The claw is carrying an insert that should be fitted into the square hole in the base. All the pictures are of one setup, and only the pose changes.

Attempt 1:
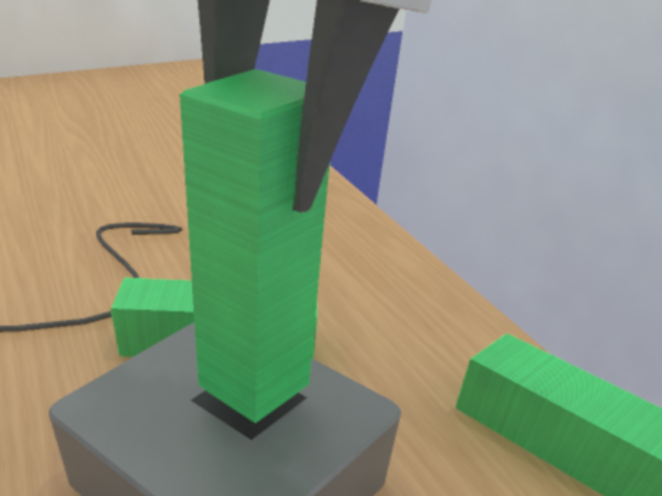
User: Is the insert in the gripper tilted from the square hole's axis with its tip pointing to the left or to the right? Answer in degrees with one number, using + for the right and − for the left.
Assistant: 0

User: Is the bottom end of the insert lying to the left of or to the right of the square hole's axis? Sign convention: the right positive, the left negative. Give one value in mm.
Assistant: 2.0

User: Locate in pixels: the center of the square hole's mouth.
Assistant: (248, 398)

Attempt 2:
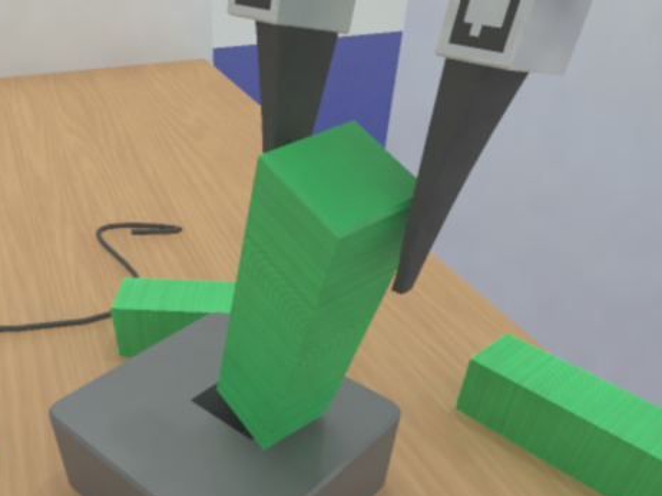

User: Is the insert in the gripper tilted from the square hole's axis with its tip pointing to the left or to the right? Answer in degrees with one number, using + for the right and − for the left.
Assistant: -8

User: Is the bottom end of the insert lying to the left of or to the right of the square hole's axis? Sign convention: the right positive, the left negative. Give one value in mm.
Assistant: 9.4

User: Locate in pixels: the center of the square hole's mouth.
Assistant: (248, 398)

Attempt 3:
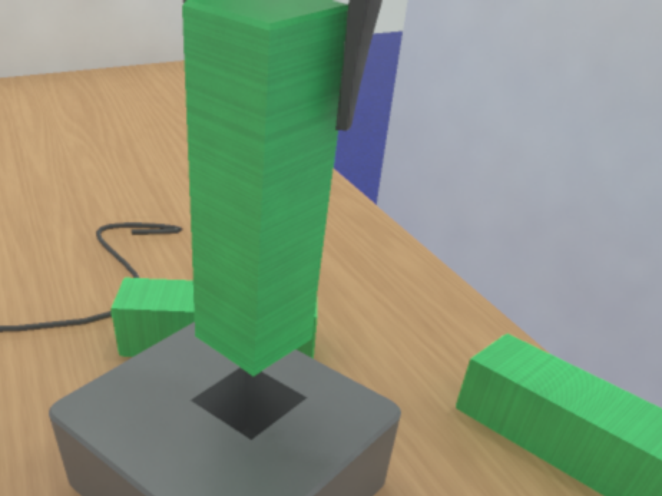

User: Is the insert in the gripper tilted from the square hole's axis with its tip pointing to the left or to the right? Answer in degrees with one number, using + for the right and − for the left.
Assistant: -1

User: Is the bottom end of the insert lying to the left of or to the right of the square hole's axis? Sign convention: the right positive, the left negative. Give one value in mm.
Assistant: 1.6

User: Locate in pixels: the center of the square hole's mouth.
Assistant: (248, 398)

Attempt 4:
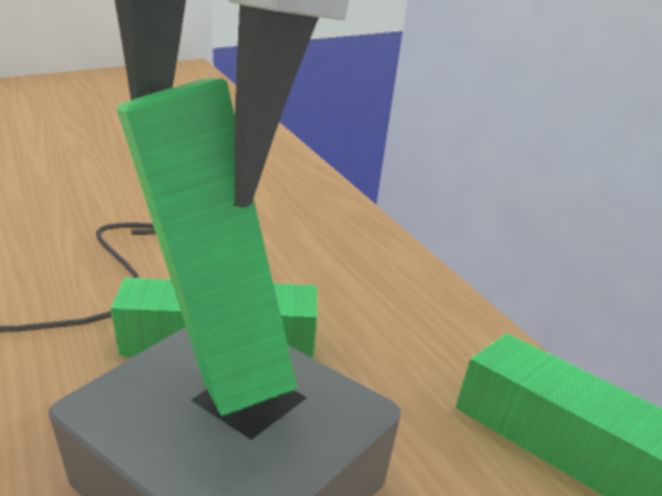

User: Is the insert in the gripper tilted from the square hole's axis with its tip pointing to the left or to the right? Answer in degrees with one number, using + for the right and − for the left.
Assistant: 14

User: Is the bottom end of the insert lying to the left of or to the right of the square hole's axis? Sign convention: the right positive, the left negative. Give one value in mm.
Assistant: 0.0

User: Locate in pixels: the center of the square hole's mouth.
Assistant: (248, 398)

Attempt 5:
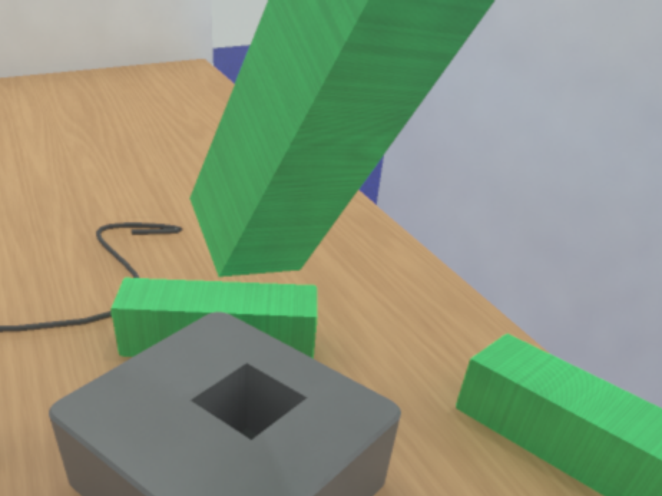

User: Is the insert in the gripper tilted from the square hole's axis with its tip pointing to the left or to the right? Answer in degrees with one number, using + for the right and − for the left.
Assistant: -21

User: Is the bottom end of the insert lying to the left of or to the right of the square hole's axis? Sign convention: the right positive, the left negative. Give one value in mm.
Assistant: -2.0

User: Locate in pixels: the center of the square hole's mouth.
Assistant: (248, 398)
